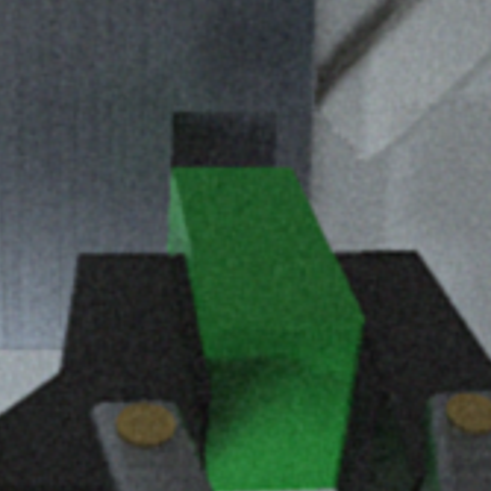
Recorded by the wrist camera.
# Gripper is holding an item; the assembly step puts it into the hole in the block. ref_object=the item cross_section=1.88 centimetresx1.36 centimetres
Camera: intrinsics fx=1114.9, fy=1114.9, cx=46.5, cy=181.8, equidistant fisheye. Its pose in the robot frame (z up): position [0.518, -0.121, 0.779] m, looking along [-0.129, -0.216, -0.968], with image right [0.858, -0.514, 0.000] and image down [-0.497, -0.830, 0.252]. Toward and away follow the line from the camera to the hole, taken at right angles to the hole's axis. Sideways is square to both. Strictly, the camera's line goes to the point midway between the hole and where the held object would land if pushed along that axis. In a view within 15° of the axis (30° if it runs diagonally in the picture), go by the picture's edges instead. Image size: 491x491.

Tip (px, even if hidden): (226, 241)
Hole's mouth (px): (223, 181)
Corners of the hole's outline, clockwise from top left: (171, 111), (276, 110), (271, 247), (169, 249)
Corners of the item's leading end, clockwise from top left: (176, 170), (285, 170), (272, 306), (168, 307)
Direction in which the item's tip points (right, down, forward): [0.01, -0.40, 0.91]
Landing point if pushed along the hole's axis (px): (194, 178)
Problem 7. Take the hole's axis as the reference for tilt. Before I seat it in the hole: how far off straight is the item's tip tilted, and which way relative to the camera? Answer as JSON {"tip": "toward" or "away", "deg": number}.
{"tip": "toward", "deg": 7.9}
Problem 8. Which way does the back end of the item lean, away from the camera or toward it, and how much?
Away from the camera, 7.9 degrees.
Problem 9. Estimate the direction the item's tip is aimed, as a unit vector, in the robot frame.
[0.09, 0.14, -0.99]
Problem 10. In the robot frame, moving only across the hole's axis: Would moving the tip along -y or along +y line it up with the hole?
-y
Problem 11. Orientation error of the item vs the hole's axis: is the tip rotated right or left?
Right
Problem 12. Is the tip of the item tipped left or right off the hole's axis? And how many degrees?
Right, 5.0°
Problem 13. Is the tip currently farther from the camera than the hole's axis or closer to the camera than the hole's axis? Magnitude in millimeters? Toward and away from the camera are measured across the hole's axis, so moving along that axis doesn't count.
Closer, 2.3 mm
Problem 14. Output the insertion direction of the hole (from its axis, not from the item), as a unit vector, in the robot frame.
[0.00, 0.00, -1.00]
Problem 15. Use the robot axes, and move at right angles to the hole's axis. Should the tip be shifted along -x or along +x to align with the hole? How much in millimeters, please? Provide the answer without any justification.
+x, 3.3 mm
